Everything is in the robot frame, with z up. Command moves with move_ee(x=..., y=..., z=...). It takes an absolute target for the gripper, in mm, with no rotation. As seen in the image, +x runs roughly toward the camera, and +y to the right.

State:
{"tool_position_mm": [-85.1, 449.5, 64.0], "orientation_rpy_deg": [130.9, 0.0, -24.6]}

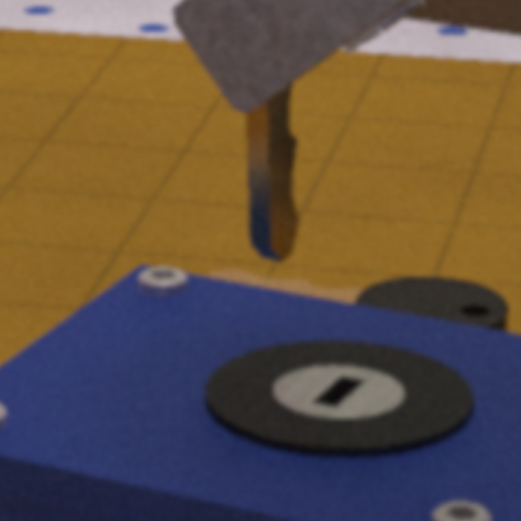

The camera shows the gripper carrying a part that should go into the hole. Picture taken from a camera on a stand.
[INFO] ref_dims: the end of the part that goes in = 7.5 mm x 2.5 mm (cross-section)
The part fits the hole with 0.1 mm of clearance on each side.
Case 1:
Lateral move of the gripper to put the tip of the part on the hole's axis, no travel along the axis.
move_ee(x=-70.4, y=456.7, z=64.0)
